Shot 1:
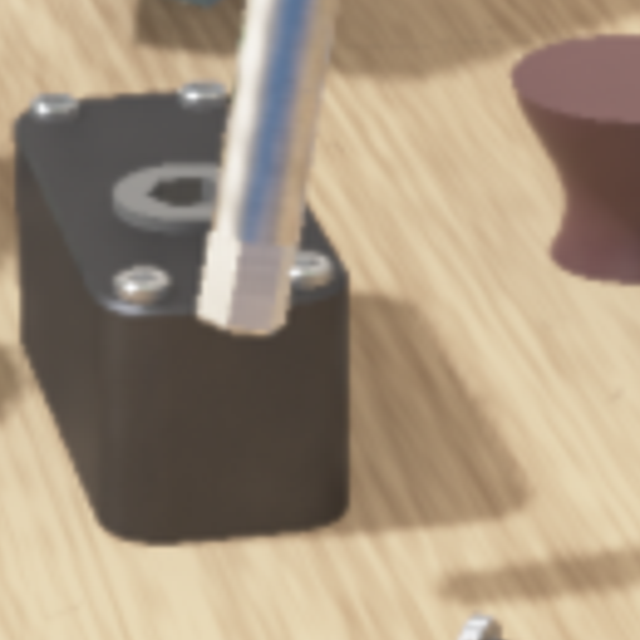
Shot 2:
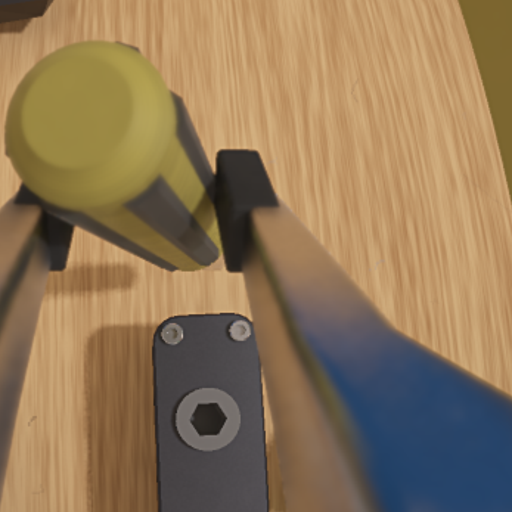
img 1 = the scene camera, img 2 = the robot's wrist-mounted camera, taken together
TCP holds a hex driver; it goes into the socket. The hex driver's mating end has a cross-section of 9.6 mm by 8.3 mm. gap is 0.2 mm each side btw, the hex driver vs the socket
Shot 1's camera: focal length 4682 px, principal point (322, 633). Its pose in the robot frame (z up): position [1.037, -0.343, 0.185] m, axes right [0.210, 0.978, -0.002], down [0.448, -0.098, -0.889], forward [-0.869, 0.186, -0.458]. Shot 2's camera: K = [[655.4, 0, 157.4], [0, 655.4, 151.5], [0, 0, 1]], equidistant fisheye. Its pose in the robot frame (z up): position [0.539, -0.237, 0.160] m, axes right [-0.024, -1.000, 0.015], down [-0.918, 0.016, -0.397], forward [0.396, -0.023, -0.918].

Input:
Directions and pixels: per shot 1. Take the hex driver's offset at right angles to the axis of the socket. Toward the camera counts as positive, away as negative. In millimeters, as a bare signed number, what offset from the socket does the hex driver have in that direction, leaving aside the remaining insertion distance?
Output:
44.6

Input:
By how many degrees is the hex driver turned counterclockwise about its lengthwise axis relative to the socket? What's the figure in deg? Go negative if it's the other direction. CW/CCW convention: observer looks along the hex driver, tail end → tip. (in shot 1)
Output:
-2

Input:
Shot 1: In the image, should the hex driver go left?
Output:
Yes

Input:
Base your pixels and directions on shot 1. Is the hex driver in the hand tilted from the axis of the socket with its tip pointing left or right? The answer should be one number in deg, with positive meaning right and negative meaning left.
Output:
-10

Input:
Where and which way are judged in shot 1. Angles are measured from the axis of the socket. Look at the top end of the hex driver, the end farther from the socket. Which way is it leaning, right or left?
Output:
Right

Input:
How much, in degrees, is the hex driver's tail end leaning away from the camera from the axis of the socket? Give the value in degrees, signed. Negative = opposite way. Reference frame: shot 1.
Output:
10

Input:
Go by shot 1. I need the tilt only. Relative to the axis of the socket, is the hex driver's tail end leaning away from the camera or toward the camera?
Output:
Away
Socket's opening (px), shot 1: (188, 191)
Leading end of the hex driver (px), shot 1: (240, 324)
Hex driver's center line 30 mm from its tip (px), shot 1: (284, 50)
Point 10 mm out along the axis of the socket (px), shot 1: (187, 110)
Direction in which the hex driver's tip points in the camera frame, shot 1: [-0.16, 0.94, 0.29]
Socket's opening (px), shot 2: (208, 419)
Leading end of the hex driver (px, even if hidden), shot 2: (212, 256)
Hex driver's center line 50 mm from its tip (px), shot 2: (188, 231)
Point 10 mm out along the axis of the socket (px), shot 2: (211, 419)
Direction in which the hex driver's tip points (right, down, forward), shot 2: [0.18, 0.26, 0.95]
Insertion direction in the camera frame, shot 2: [-0.01, 0.40, 0.92]
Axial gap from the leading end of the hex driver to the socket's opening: 2.5 mm
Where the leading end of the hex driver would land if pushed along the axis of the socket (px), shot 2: (211, 258)
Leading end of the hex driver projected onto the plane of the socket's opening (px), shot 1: (240, 346)
